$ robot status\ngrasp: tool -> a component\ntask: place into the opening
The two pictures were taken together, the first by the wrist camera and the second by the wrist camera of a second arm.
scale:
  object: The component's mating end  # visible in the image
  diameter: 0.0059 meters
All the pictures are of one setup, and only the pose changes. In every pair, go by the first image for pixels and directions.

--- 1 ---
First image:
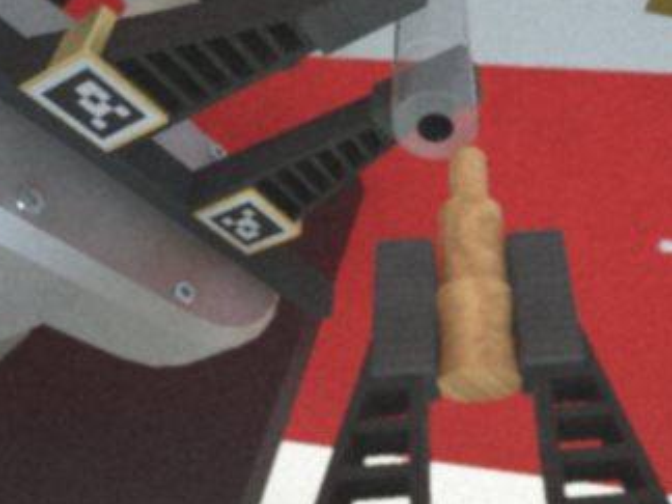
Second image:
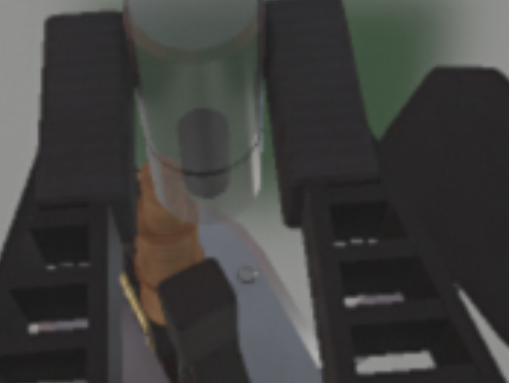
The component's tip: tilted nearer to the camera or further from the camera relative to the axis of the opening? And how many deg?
2° nearer
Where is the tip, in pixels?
x=467, y=159
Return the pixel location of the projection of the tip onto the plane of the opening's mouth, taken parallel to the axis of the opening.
x=466, y=147

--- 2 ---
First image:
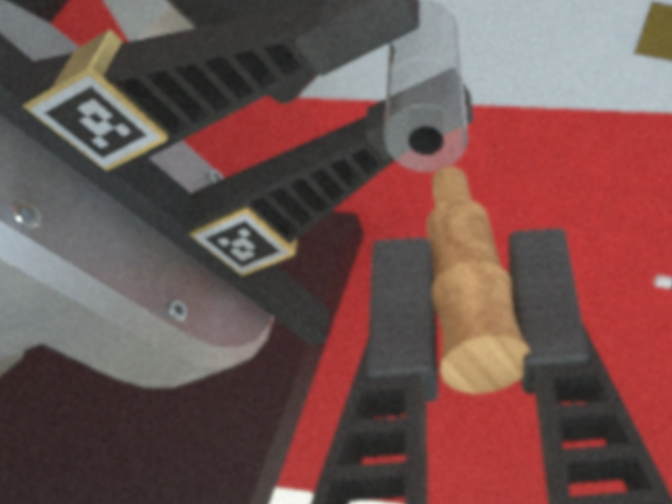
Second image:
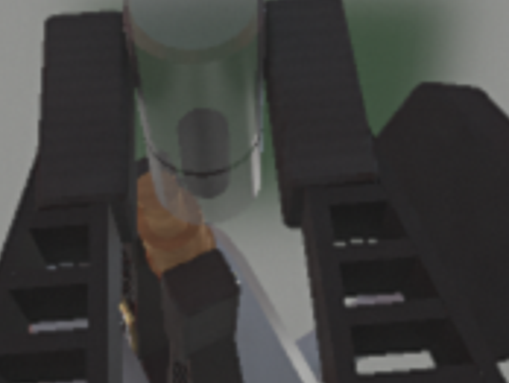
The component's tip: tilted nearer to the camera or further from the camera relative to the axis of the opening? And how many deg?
7° further
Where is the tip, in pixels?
x=448, y=180
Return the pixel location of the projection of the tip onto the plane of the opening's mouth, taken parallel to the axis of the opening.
x=448, y=168

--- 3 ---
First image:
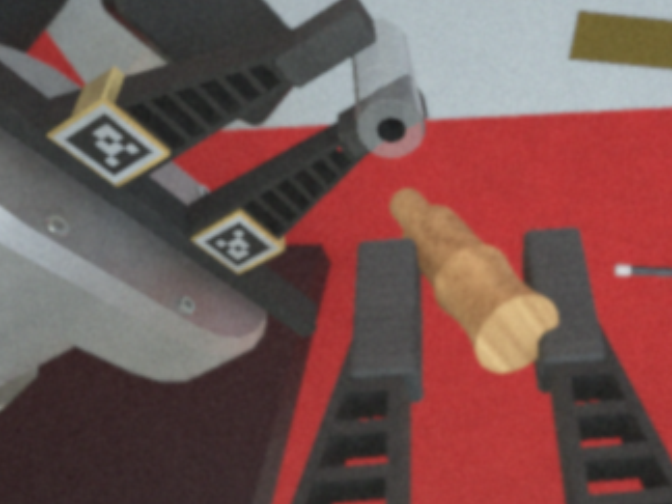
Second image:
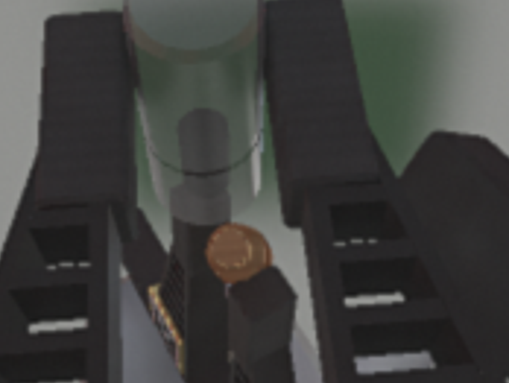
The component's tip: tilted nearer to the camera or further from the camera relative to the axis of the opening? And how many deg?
15° further
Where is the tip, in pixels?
x=405, y=204
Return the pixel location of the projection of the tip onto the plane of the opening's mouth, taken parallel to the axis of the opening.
x=393, y=115

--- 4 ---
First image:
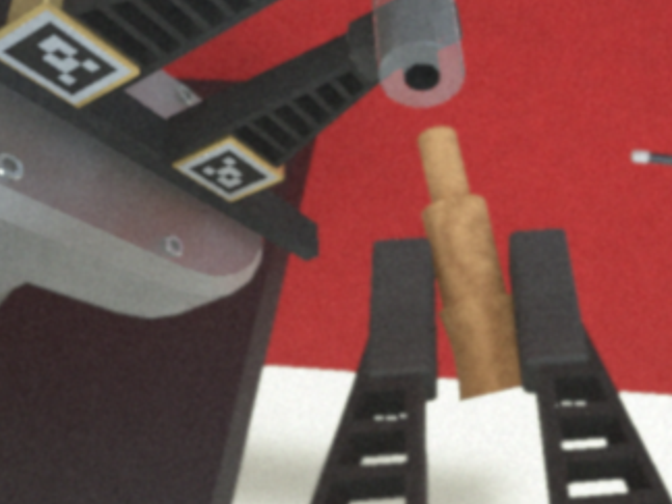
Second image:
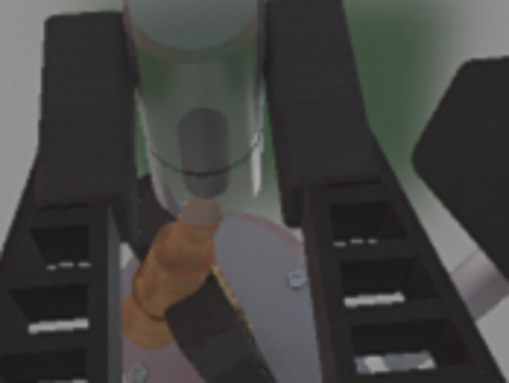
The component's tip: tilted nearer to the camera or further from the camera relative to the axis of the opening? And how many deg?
15° nearer
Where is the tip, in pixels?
x=436, y=136
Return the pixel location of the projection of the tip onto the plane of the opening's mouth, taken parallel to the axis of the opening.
x=429, y=79

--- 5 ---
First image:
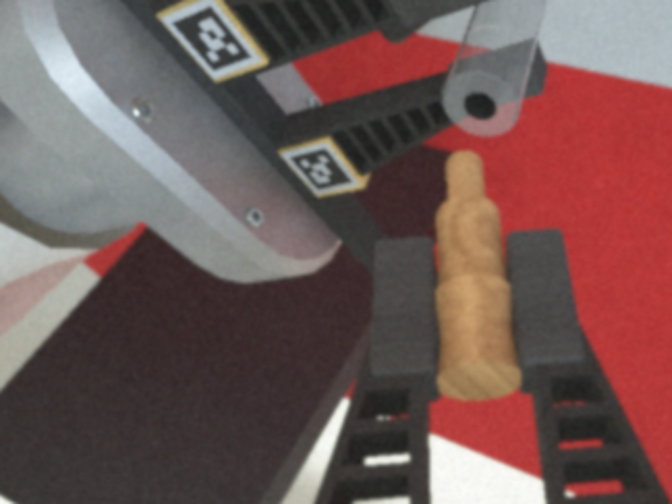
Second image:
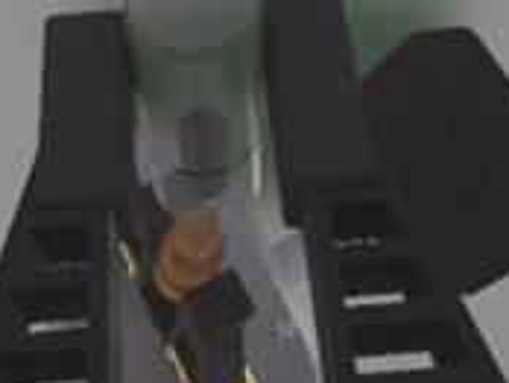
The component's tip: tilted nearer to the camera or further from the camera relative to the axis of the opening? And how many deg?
5° further
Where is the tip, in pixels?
x=464, y=163
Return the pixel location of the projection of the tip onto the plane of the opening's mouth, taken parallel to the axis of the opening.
x=480, y=112
